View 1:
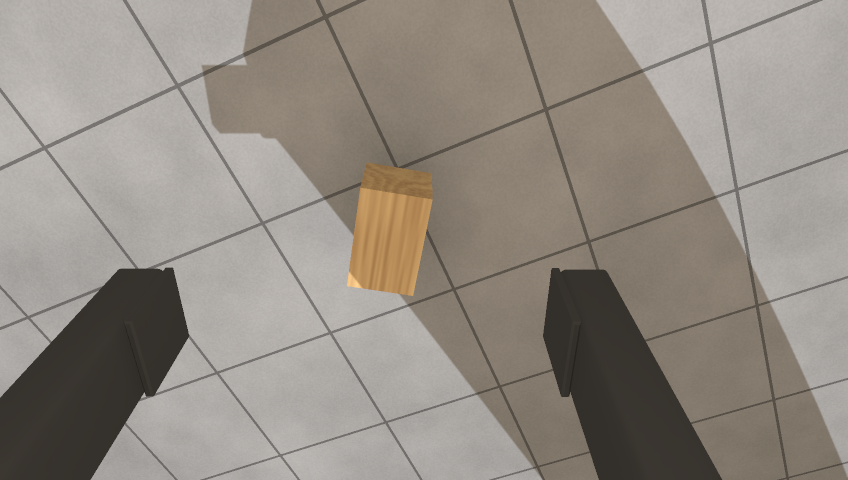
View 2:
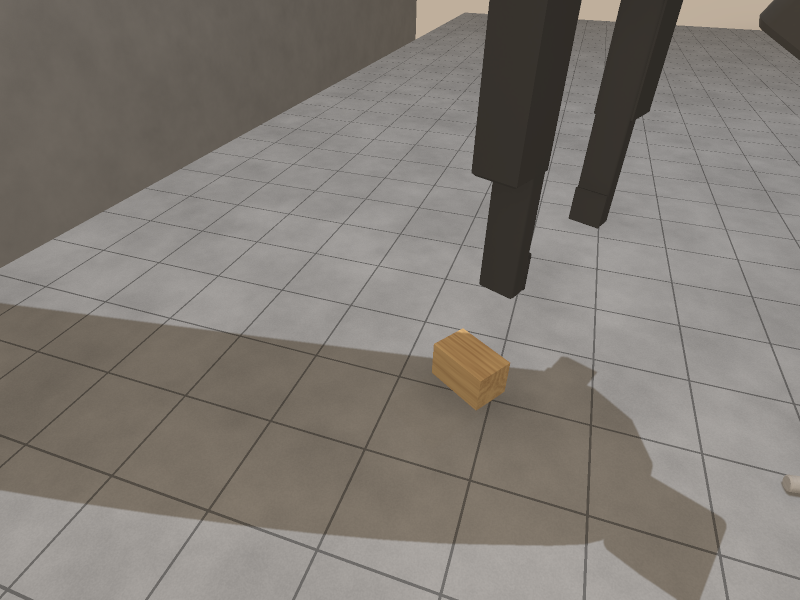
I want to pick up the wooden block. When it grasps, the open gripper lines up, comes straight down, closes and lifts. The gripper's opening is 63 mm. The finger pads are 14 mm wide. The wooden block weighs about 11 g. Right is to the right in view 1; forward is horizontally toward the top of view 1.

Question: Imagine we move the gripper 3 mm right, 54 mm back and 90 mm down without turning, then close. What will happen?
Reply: A finger catches its edge, and pushes it aside.

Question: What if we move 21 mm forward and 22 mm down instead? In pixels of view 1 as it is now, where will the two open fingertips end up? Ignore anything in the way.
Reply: (203, 146) and (535, 146)

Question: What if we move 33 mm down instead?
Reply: (237, 218) and (518, 219)

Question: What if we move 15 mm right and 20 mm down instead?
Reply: (295, 246) and (603, 247)

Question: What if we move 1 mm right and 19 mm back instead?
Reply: (208, 385) and (542, 386)

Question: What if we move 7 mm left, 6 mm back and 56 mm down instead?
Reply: (238, 201) and (477, 201)

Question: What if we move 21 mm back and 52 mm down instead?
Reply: (269, 259) and (502, 259)

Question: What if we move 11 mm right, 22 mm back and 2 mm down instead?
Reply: (265, 391) and (588, 391)
